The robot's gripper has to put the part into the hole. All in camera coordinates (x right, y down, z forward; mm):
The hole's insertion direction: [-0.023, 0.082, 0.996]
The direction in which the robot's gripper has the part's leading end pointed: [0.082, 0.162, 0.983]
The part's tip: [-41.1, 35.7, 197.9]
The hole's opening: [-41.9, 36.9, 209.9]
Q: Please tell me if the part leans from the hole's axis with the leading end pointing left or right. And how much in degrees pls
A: right, 6°

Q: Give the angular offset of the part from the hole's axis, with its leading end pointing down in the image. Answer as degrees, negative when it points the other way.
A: 5

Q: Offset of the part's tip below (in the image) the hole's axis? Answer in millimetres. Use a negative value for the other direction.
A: -0.2

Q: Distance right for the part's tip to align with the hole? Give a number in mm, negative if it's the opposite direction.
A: -0.5
